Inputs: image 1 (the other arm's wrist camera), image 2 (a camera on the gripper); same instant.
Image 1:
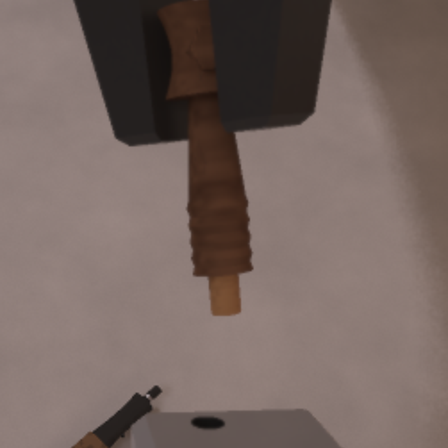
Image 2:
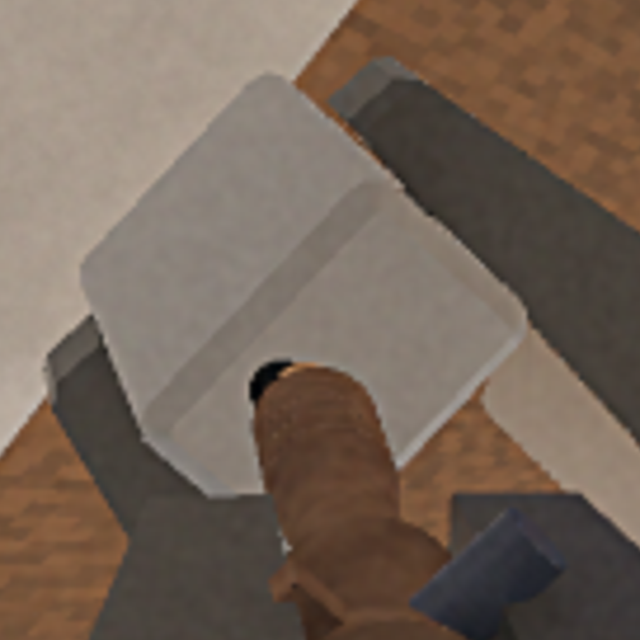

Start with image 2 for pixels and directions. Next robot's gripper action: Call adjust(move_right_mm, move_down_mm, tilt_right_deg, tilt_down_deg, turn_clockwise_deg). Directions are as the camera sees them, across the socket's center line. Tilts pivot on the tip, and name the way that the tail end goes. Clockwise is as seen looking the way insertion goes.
adjust(1.7, 5.7, 8, -2, 0)
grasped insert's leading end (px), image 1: (226, 313)
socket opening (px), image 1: (207, 422)
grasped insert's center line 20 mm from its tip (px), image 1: (213, 163)
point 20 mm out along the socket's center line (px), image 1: (213, 276)
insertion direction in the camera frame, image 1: [-0.01, 0.96, 0.29]
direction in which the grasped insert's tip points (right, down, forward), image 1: [0.11, 0.97, 0.23]
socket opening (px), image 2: (279, 388)
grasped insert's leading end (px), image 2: (305, 388)
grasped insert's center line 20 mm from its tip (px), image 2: (344, 532)
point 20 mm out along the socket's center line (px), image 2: (351, 506)
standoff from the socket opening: 13.9 mm
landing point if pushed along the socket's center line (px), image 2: (259, 317)
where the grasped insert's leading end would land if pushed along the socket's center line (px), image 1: (221, 408)
